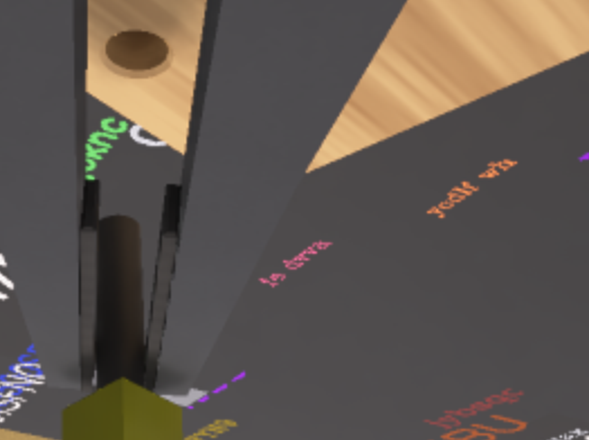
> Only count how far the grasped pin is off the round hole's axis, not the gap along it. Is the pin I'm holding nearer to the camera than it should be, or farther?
It's farther than it should be.
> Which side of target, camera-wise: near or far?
Far.
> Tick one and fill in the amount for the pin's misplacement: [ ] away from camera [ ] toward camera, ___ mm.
Away from camera, 6 mm
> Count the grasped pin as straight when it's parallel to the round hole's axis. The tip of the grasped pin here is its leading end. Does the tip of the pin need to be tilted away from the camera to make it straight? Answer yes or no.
no
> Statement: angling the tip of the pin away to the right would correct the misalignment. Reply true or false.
true
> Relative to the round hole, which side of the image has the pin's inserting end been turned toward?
Left
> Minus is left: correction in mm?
1 mm
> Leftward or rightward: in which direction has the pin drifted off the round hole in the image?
Leftward
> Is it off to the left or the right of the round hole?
left
